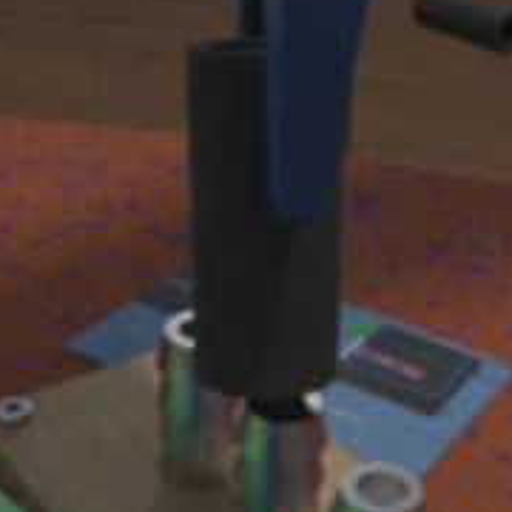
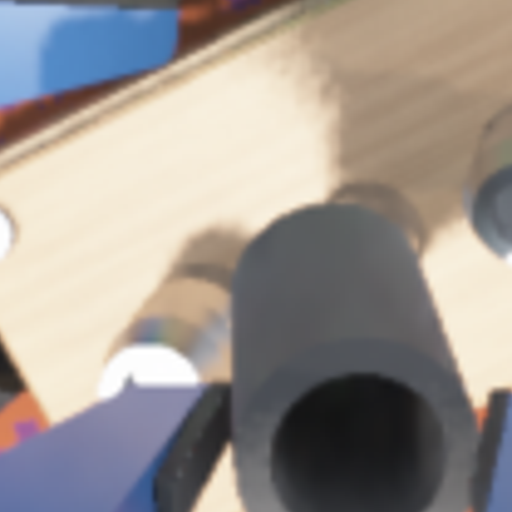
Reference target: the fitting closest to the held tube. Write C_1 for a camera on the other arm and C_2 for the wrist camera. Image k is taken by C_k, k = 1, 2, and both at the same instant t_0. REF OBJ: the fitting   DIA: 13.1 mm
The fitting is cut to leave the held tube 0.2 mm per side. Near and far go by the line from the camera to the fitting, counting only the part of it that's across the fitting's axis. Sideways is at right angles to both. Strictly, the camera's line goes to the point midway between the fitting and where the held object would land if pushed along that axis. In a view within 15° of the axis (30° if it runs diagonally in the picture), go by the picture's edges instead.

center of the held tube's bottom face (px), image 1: [265, 372]
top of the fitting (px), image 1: [283, 401]
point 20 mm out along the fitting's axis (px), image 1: [290, 270]
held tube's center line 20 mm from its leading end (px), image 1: [266, 224]
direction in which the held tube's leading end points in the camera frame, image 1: [0.03, 0.86, 0.51]
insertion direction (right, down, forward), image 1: [0.00, 0.73, 0.68]
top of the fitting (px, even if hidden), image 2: [334, 306]
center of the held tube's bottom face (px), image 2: [328, 296]
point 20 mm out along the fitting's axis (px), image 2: [300, 374]
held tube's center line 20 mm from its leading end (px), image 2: [341, 362]
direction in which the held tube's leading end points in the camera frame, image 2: [-0.14, -0.19, 0.97]
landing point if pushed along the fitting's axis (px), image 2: [336, 282]
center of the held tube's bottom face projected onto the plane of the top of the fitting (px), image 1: [264, 400]
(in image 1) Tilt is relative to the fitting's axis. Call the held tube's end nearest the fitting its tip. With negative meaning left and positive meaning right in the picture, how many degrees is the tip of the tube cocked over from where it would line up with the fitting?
2°
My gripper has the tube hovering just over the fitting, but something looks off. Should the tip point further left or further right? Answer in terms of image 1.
Further left.
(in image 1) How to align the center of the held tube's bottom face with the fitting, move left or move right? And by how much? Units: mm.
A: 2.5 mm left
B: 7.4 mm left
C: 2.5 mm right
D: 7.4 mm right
C
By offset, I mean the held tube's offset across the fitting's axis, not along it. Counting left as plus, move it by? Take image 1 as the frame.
-2.5 mm
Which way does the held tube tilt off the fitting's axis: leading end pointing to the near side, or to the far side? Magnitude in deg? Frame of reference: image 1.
near side, 12°
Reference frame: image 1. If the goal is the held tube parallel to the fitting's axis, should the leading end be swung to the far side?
yes
